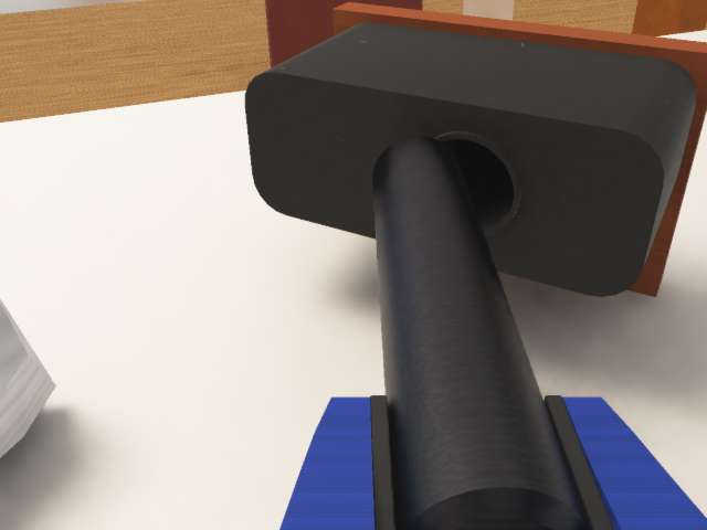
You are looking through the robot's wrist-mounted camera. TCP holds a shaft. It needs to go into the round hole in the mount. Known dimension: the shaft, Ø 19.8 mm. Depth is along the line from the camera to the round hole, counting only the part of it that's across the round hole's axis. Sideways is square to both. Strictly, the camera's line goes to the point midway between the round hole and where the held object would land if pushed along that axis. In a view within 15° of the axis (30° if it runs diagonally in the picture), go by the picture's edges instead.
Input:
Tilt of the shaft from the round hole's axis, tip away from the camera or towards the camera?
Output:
Away
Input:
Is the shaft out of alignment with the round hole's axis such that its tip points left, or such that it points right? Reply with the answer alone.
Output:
Left
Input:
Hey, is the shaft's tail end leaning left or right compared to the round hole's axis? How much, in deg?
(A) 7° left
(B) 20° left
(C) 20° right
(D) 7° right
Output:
C
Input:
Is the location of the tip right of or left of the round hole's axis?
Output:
Left
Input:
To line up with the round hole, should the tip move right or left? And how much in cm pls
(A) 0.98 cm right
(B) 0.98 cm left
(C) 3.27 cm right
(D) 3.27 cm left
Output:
A
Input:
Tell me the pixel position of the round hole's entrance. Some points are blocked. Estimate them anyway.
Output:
(463, 188)
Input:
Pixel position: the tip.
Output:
(415, 175)
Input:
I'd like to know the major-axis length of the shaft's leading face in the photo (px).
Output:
70 px
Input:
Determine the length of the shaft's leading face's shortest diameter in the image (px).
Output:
65 px
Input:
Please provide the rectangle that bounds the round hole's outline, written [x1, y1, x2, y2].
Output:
[416, 139, 513, 233]
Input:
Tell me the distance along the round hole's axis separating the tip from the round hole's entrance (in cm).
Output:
0.61 cm
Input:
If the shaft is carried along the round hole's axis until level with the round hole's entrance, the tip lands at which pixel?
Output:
(426, 165)
